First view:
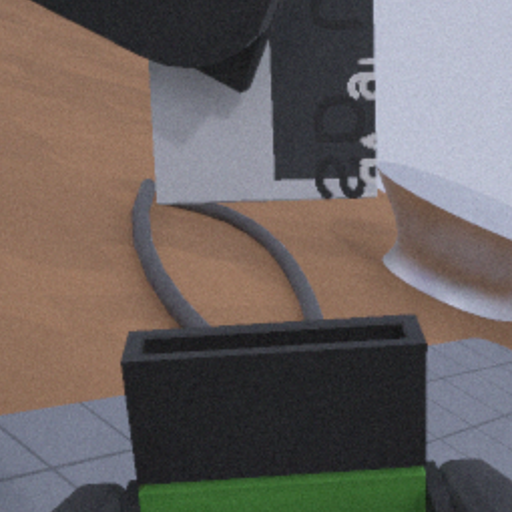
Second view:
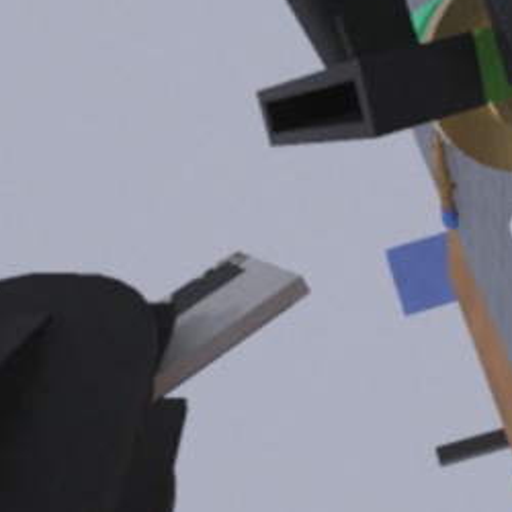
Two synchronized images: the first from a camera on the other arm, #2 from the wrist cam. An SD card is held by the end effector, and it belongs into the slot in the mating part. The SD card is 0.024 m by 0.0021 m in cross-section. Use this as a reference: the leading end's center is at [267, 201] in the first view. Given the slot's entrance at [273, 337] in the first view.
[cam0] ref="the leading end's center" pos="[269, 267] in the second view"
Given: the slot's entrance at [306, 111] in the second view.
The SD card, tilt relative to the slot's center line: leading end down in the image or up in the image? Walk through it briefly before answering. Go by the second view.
Leading end at [269, 267]
10 mm back along its center line: [196, 317]
If it were straight, that would be at [187, 297]
The difference has a component of 22.4 px down in the image
At about 8.89 px/mm, that's 22.4 / 8.89 = 2.5 mm
Its tail end leans asin(2.5 / 10) = 14° that way, so its leading end points up in the image
=> up
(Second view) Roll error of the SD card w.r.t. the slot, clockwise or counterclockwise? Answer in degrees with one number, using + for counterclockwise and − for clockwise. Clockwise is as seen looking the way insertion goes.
1
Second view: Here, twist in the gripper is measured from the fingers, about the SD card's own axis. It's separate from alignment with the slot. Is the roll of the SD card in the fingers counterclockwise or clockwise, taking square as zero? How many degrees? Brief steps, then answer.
Across its leading end, its midline runs from [264, 260] to [273, 275]
Square in the fingers, that would run from [266, 261] to [272, 274]
So it's rolled about 23° counterclockwise
=> counterclockwise, 23°
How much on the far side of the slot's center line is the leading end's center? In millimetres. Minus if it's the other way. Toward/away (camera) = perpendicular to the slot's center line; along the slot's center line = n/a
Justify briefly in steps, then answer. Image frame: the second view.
The second view: leading end at [269, 267], slot at [306, 111]
The first view: leading end at [267, 201], slot at [273, 337]
Let g be the gap along the axis, d the offset away from the second view's camera, and s the offset downward in the second view
s ≈ 16.0 mm
In the second view it looks 8.8 mm out along the axis: 0.92 g + 0.4 d - 0.05 s = 8.8
In the first view it looks 0.3 mm across the axis (right is positive): 0.99 d - 0.14 s = 0.3
Solving: g = 9.3 mm, d = 2.6 mm
=> 2.6
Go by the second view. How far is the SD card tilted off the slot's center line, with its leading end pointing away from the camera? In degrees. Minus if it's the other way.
-4
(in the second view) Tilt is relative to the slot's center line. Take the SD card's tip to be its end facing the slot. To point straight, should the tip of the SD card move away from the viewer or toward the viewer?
away
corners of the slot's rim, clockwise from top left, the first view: [144, 336], [400, 321], [406, 337], [140, 353]
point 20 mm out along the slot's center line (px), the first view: [260, 135]
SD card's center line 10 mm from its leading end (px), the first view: [263, 107]
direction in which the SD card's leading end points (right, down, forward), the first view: [0.03, 0.98, 0.19]
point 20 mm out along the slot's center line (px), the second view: [136, 156]
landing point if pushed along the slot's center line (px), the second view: [338, 242]
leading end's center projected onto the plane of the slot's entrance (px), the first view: [272, 281]
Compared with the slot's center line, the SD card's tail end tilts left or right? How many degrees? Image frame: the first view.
right, 1°
